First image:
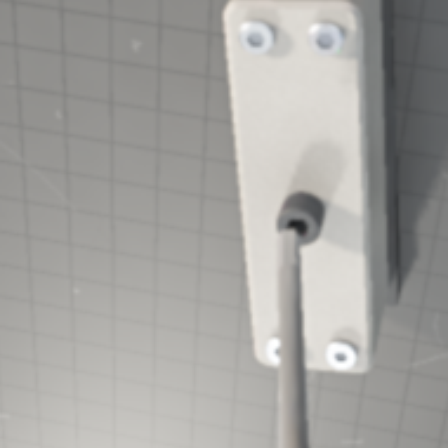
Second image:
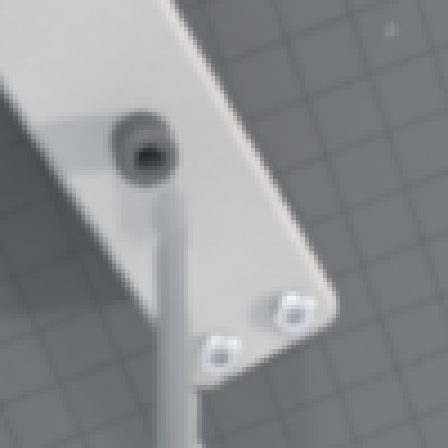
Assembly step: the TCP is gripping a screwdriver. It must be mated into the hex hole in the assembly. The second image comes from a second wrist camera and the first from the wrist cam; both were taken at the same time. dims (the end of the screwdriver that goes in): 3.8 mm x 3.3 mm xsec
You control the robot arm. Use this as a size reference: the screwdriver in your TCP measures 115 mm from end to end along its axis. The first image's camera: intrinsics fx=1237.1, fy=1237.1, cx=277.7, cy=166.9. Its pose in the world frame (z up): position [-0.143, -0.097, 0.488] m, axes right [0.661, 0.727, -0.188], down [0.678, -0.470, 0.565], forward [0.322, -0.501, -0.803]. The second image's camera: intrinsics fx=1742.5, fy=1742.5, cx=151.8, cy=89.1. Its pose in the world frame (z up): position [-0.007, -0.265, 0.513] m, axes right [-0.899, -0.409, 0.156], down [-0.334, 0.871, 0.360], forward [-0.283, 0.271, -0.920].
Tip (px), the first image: [288, 237]
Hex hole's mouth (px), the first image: [297, 228]
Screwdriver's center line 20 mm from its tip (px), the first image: [290, 313]
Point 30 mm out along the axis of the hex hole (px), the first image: [260, 340]
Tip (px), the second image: [170, 201]
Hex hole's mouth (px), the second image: [149, 160]
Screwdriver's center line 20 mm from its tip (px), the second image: [173, 307]
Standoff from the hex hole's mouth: 6.5 mm
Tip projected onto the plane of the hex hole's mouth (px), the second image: [159, 174]
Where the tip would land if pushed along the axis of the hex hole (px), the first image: [295, 216]
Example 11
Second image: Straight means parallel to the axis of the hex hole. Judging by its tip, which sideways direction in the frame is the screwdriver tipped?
Right
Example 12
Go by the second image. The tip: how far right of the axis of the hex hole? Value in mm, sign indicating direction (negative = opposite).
0.5
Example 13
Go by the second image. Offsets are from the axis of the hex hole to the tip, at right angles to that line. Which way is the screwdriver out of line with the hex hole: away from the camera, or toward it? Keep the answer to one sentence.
It is out of line away from the camera.
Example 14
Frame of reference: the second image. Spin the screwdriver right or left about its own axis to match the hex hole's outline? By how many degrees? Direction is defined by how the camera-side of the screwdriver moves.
Hard to tell from this view: probably between 17° left and 12° right. I'd look again from closer, or from another side.
